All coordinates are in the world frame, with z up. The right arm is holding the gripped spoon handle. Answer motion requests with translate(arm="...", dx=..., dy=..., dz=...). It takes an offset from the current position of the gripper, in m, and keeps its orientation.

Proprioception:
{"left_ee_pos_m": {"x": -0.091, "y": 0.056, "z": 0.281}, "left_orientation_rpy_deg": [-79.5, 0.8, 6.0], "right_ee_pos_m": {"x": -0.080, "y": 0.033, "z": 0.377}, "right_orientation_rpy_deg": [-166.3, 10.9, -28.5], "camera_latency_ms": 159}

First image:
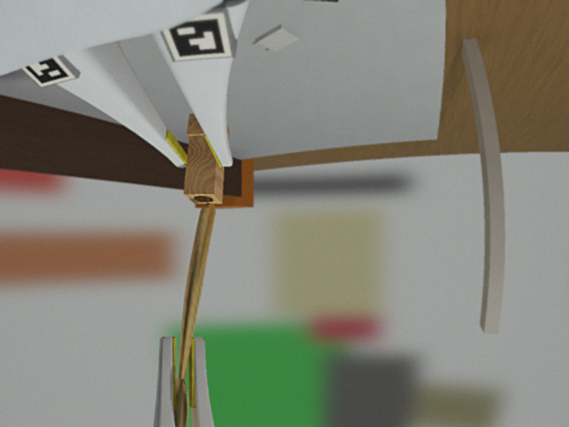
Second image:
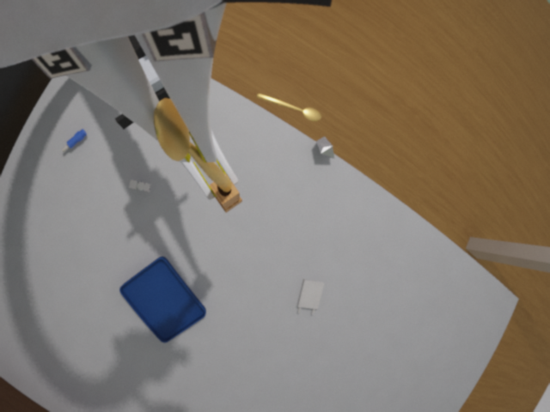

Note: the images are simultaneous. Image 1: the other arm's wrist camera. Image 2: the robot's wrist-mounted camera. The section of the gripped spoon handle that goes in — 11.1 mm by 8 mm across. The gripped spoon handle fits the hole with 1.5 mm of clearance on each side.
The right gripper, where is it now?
{"x": -0.080, "y": 0.033, "z": 0.377}
